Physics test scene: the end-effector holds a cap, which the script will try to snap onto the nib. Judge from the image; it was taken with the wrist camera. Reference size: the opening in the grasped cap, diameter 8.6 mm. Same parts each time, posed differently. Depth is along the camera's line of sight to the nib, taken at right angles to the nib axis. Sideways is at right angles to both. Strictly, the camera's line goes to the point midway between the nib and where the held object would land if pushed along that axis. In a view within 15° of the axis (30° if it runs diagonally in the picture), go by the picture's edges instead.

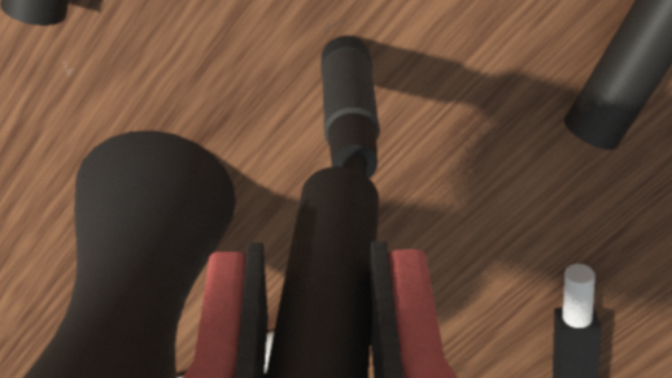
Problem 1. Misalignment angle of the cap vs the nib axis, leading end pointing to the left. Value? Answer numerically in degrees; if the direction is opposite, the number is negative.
-6
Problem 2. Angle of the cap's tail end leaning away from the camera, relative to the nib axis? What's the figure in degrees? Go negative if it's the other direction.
-1
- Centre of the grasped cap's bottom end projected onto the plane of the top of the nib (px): x=339, y=183

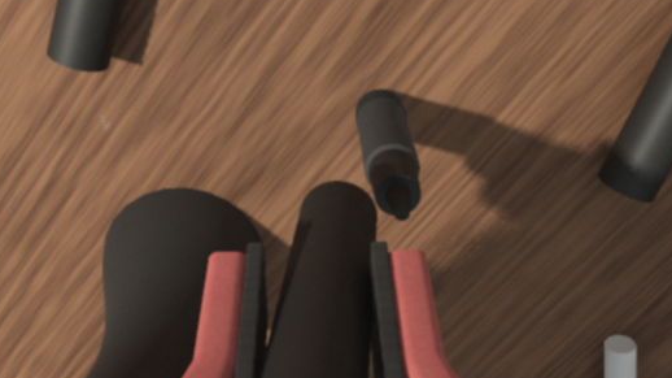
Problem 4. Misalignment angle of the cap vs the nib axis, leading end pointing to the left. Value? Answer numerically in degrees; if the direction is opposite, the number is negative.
-6
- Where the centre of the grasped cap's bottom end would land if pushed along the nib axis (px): x=338, y=212

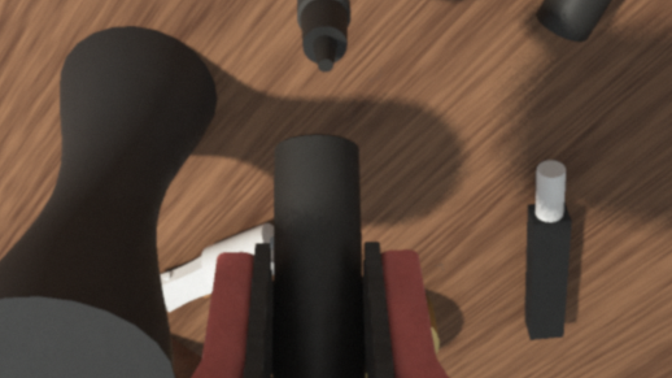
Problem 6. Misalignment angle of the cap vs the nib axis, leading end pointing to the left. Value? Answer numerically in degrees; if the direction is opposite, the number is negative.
-1
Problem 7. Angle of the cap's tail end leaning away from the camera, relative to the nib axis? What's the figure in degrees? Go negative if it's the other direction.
+32
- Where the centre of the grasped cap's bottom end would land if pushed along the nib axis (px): x=315, y=66

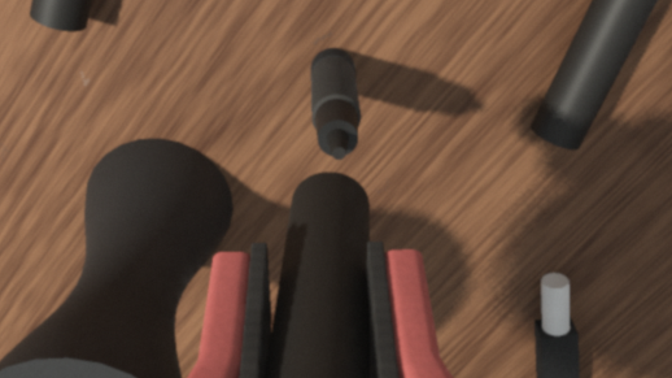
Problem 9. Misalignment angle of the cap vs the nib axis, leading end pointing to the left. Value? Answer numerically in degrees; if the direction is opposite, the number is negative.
-4
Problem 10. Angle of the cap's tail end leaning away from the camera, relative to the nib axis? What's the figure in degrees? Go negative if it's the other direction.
+4
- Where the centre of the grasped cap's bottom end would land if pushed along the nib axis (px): x=327, y=145

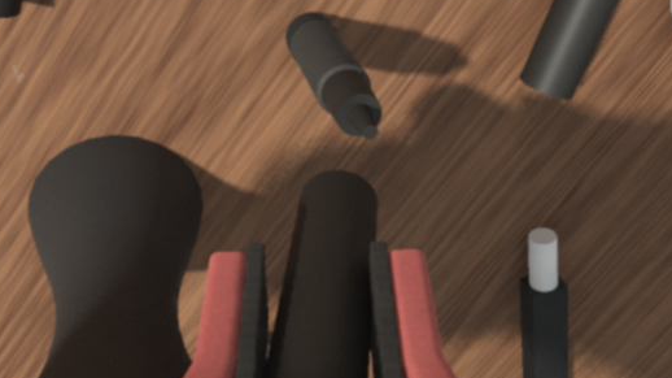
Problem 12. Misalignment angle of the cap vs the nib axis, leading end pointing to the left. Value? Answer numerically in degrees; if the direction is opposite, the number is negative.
-18
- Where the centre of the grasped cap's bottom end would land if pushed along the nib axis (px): x=331, y=186

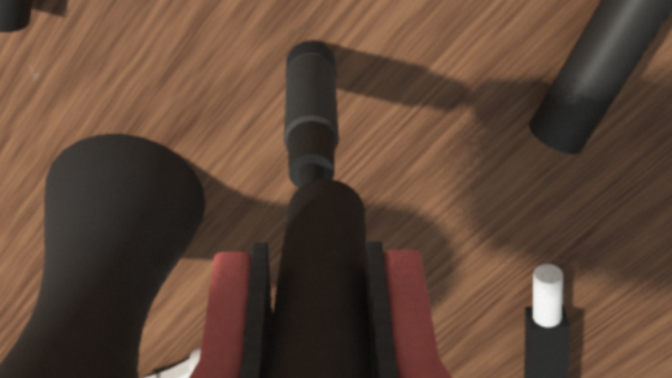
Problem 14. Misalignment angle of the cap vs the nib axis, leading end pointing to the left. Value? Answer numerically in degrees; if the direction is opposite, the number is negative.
-3
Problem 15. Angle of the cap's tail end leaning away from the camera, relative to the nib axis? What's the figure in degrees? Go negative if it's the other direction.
-10
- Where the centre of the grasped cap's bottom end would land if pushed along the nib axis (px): x=325, y=197

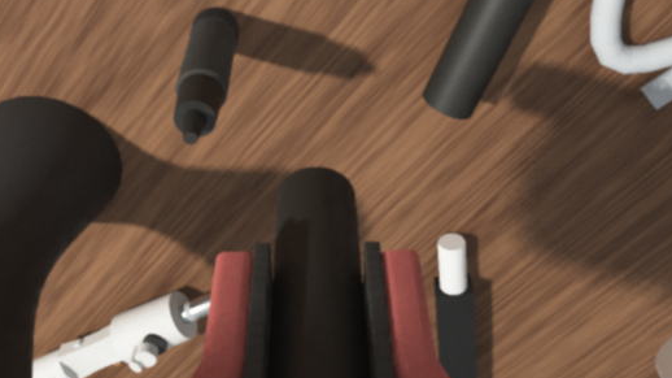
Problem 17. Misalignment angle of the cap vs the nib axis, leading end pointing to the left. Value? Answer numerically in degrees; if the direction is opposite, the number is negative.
0
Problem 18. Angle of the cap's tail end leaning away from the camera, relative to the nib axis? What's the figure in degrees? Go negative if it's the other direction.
0
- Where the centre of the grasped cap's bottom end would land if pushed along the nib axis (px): x=315, y=141
